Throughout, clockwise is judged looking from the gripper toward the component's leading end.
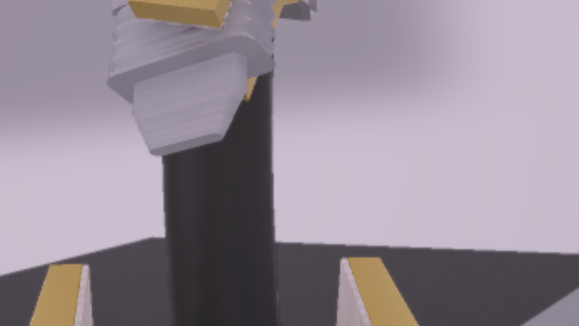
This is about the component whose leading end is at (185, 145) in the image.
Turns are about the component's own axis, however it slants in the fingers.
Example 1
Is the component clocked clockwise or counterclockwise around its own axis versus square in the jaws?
clockwise
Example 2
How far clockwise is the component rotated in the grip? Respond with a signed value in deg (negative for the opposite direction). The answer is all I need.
18
